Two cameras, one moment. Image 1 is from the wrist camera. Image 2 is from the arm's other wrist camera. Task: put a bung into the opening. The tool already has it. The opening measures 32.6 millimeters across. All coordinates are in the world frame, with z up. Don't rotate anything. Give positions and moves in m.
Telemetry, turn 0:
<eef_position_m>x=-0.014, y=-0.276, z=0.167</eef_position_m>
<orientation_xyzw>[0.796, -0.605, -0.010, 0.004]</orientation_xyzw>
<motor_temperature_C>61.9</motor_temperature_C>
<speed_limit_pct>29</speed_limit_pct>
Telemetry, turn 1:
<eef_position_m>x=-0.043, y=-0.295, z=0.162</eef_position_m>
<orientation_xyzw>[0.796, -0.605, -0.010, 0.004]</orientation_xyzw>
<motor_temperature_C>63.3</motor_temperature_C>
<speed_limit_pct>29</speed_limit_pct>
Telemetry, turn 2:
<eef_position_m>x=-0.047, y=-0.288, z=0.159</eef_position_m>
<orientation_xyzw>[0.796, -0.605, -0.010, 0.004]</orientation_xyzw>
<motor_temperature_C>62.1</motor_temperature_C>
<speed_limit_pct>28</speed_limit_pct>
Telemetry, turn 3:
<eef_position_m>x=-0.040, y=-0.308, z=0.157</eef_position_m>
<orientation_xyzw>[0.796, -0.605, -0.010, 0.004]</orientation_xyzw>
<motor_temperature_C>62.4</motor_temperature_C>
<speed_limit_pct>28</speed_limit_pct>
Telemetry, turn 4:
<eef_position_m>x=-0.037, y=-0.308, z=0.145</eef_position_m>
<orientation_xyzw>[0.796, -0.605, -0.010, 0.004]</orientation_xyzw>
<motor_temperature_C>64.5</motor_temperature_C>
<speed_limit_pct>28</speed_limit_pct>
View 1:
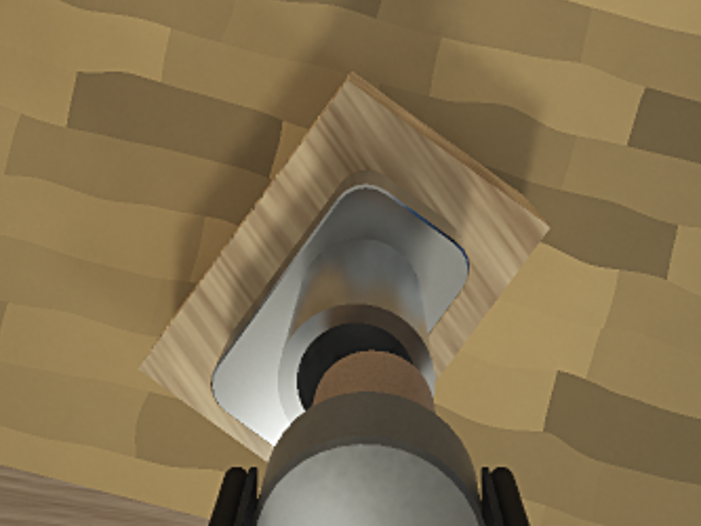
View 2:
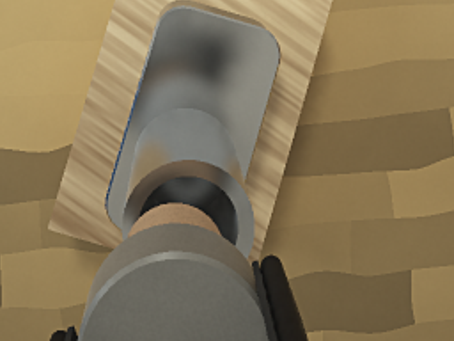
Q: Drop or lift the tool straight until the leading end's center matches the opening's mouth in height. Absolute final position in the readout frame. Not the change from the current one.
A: x=-0.037, y=-0.308, z=0.134
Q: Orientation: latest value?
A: [0.796, -0.605, -0.010, 0.004]
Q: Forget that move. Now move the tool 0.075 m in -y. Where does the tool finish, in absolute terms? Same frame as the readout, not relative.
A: x=-0.037, y=-0.383, z=0.145
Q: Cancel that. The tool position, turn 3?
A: x=-0.040, y=-0.308, z=0.157
